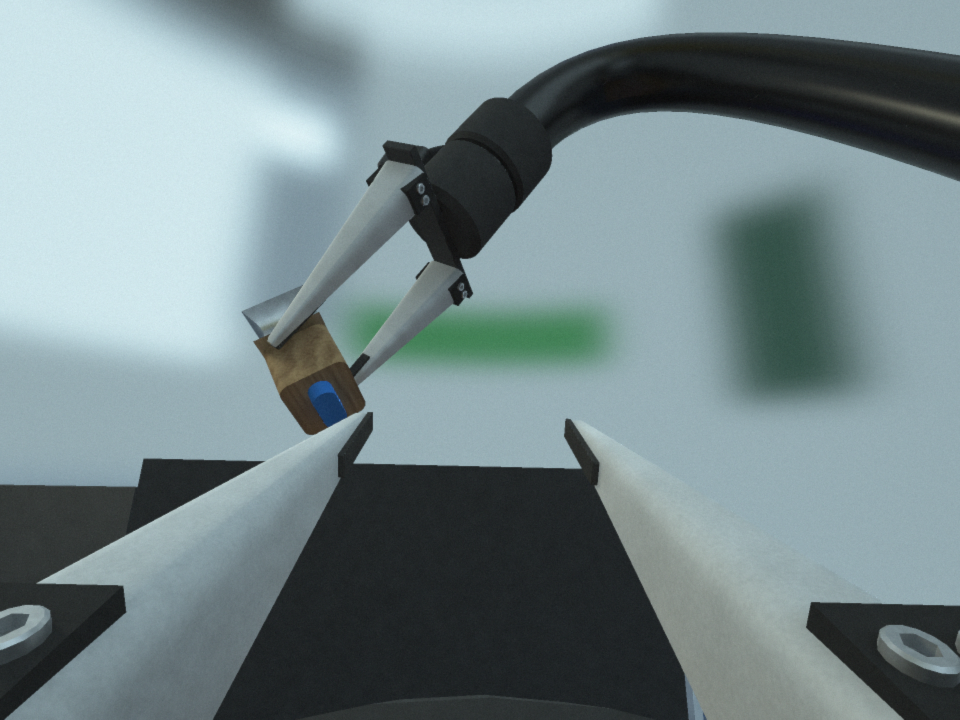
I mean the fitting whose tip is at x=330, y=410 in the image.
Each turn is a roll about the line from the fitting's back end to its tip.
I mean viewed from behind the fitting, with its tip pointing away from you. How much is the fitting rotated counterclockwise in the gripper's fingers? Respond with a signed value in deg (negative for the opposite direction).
10.2
